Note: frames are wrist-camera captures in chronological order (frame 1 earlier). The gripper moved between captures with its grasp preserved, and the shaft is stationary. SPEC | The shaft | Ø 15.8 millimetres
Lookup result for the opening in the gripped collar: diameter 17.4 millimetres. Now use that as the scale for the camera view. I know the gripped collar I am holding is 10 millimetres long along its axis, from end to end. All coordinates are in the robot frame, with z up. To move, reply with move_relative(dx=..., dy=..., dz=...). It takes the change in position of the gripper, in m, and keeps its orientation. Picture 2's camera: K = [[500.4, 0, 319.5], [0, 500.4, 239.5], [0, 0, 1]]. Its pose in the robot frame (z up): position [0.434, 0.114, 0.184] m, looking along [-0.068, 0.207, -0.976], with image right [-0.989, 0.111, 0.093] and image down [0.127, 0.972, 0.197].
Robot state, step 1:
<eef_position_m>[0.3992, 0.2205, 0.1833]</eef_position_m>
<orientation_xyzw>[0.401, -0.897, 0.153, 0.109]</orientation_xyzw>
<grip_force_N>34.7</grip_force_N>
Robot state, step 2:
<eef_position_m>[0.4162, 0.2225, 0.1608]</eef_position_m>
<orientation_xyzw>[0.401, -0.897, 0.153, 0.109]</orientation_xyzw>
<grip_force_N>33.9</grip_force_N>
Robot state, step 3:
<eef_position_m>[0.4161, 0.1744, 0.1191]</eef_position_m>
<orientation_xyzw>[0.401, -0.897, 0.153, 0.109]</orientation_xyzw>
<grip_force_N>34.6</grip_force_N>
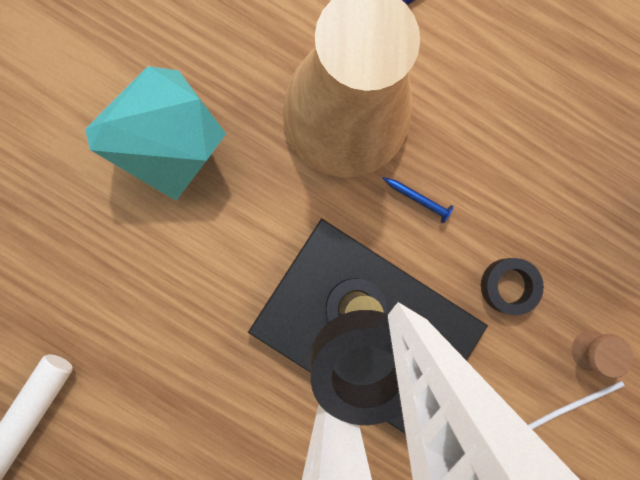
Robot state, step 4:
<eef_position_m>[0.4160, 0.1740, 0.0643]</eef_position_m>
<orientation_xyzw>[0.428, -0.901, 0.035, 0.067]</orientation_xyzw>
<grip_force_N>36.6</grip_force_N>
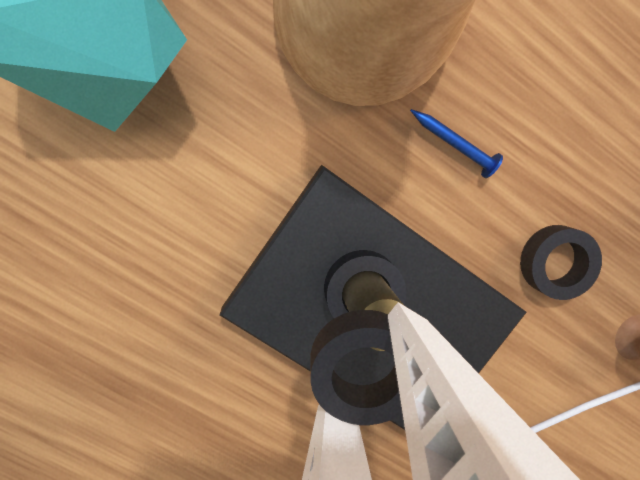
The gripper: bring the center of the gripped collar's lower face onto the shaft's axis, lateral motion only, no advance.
move_relative(dx=-0.0089, dy=-0.0024, dz=0.0000)

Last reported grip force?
36.6 N
